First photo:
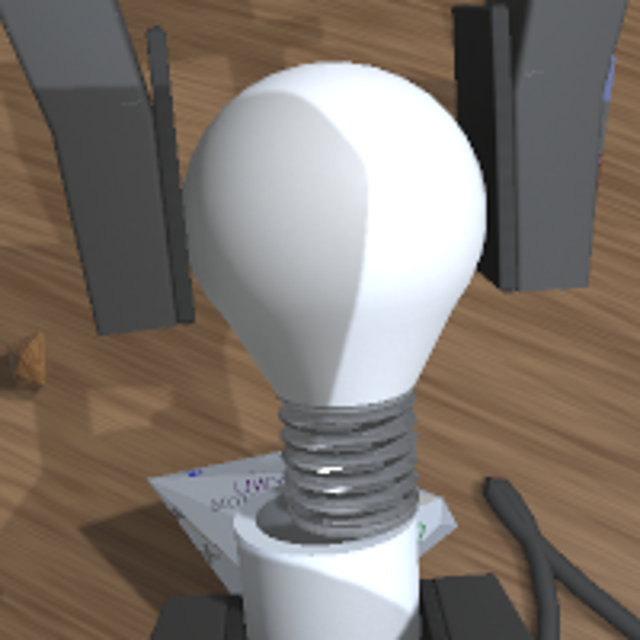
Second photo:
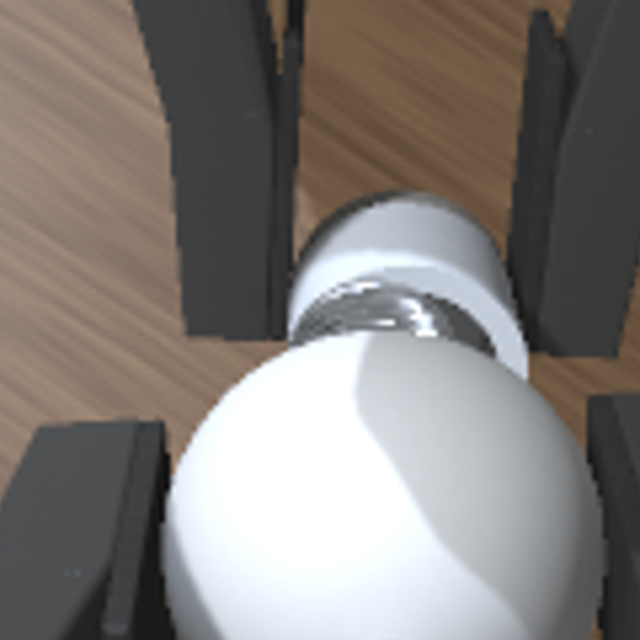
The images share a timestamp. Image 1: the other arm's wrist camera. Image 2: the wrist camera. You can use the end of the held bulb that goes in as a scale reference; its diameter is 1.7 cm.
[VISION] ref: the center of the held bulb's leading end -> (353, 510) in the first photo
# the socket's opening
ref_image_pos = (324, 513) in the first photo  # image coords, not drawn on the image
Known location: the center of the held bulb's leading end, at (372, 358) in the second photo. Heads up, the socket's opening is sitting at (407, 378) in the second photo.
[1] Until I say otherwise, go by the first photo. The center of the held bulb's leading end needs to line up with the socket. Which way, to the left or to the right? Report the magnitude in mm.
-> 3.6 mm left

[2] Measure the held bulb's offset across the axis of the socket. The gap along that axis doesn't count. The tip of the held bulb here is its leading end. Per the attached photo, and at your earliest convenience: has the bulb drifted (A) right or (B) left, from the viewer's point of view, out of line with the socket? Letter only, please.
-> A

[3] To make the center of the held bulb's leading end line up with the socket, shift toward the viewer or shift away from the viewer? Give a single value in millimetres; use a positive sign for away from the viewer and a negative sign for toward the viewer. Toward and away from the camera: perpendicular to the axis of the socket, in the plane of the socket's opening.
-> 2.5

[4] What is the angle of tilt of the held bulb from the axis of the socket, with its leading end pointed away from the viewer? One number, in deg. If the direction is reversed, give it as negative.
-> 0
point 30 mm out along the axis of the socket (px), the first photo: (307, 284)
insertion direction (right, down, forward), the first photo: [0.07, 0.86, 0.50]
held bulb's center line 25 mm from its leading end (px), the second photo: (379, 477)
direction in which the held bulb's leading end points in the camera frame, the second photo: [-0.02, -0.46, 0.89]
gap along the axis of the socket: 1.3 mm
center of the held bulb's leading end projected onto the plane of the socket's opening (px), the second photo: (372, 352)
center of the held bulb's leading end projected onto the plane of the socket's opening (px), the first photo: (353, 519)
